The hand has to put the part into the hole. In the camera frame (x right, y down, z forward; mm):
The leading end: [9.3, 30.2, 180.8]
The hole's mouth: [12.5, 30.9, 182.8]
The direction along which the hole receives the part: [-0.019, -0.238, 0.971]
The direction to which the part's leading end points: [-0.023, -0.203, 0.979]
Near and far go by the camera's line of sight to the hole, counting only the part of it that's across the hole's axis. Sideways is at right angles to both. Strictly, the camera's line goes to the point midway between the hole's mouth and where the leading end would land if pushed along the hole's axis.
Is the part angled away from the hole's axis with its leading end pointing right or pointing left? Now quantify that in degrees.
Left, 1 degree
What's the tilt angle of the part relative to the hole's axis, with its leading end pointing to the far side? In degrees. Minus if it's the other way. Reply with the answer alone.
2
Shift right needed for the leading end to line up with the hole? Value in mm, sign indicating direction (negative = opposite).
3.0
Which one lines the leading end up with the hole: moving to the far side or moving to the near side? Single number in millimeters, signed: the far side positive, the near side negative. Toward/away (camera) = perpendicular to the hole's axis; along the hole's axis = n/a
1.7
